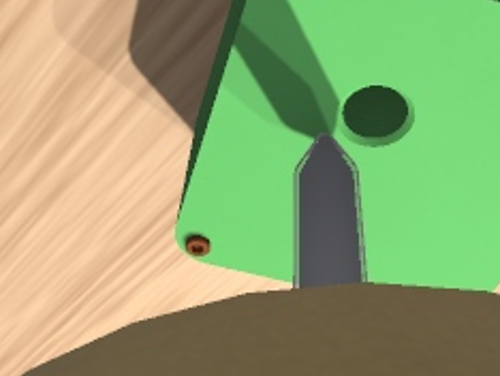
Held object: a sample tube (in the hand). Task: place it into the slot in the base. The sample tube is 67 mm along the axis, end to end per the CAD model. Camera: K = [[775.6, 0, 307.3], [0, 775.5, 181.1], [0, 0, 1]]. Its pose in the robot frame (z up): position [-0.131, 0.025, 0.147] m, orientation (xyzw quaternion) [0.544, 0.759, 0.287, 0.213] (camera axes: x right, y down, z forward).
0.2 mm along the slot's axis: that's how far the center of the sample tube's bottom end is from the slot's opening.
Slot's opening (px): (375, 116)
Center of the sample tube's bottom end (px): (324, 138)
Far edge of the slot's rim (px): (375, 142)
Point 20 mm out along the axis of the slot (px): (382, 192)
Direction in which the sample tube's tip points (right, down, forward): [-0.01, -0.68, 0.74]
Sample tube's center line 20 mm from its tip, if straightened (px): (325, 214)
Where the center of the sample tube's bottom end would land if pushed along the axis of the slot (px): (324, 137)

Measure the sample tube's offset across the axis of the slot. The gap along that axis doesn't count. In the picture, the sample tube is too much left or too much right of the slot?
Too much left

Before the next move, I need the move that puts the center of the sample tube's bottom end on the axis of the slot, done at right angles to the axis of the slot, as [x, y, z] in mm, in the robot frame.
[-7.5, 7.0, 0.0]

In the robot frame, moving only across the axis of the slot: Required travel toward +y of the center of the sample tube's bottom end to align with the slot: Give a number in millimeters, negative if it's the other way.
+7

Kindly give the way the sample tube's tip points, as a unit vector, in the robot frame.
[-0.01, -0.02, -1.00]

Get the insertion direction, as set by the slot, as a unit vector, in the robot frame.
[0.00, 0.00, -1.00]

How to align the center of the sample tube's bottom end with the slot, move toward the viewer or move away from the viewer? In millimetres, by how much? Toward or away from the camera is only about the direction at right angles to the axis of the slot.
4 mm toward

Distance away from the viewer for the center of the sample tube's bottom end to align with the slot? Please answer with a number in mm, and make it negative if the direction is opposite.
-4

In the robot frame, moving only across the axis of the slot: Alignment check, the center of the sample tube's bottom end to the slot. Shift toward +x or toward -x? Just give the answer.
-x

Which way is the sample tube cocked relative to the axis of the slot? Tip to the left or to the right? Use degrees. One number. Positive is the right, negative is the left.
-1
